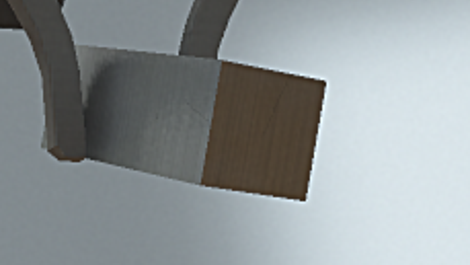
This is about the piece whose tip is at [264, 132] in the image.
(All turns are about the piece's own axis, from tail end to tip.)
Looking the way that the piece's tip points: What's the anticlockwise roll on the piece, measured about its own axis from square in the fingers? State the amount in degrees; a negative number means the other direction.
6
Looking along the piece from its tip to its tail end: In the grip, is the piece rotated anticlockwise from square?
No
